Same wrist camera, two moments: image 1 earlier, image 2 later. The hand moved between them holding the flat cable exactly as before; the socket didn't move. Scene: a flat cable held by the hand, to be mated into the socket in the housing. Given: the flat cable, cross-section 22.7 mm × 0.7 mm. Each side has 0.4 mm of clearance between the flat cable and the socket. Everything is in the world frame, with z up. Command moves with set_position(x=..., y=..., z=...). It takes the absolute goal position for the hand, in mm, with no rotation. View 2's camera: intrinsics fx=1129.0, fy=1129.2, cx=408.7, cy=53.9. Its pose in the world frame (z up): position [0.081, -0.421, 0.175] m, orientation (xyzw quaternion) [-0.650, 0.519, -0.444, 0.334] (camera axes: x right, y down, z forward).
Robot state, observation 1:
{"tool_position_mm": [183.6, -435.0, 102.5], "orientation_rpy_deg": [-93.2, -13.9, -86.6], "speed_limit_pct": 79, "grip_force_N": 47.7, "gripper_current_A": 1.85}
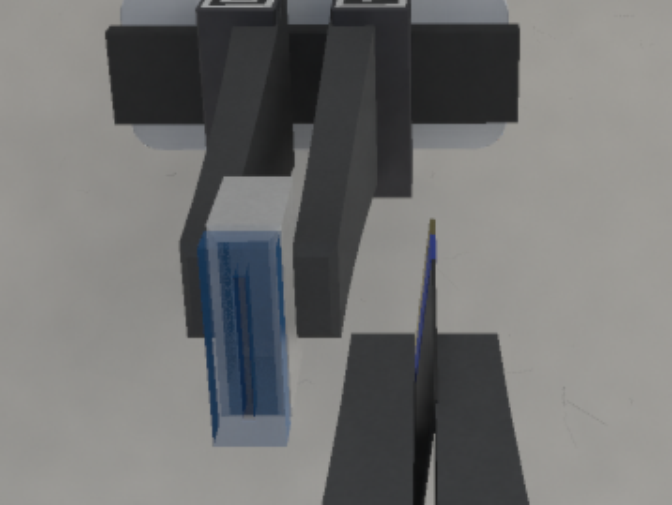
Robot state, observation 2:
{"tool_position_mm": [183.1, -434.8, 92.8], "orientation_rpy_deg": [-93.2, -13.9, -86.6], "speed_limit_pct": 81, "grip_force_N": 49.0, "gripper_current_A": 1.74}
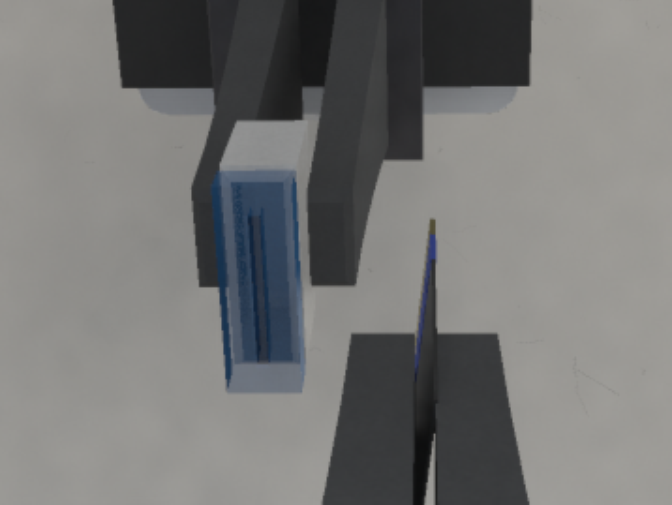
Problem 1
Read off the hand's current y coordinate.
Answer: -434.8 mm
